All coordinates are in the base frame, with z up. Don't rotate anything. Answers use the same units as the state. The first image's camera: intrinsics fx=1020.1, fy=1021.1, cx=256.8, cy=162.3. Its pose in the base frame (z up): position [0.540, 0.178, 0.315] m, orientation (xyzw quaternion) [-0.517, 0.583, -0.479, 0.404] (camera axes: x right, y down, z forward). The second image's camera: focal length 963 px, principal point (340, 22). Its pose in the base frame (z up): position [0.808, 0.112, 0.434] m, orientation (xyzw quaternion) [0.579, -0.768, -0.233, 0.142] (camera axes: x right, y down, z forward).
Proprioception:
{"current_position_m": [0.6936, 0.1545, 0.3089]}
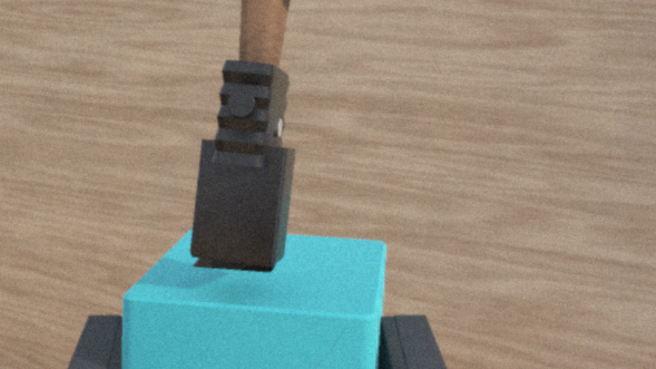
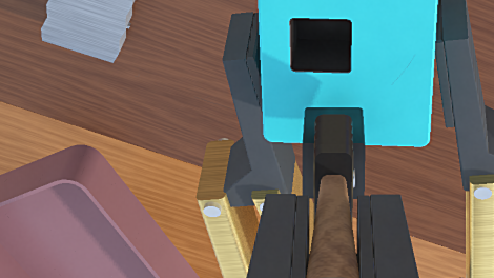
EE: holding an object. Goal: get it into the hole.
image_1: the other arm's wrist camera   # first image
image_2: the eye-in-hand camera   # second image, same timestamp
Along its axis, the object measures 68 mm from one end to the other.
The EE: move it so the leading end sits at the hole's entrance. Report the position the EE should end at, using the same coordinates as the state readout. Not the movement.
[0.7120, 0.1521, 0.3026]
